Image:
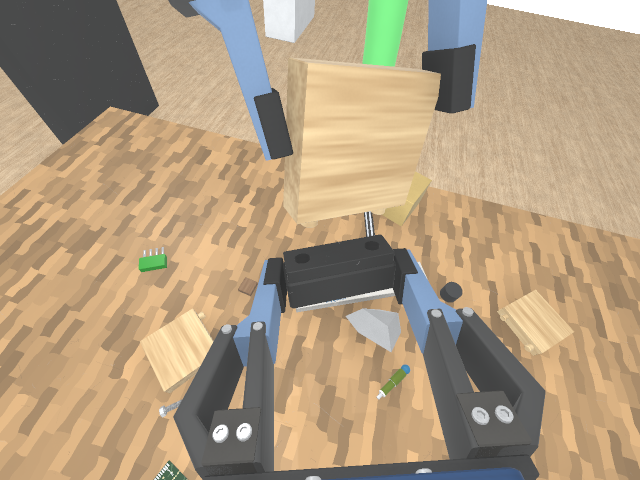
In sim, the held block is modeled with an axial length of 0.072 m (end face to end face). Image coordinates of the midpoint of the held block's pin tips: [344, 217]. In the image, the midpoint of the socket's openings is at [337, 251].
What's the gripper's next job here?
Swing the held block's tail end 10° to the left, pivoting on its leading end. Roll it 15° clockwise, as seen from its tail end. Move the held block 5 mm to the left and 3 mm further from the camera. Then guide it straight in.

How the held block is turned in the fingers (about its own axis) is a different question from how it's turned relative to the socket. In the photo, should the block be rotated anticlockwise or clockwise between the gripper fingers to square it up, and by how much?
It should be rotated 14° clockwise between the fingers.

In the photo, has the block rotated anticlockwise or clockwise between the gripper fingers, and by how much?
It has rotated 14° anticlockwise between the fingers.

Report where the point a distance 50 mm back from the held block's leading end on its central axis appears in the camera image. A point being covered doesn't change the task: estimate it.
[361, 122]

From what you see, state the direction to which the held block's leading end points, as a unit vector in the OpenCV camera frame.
[-0.10, 0.81, 0.58]

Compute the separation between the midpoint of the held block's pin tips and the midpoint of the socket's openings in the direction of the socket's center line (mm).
26 mm

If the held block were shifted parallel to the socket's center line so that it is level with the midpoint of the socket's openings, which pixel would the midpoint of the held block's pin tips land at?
[345, 254]
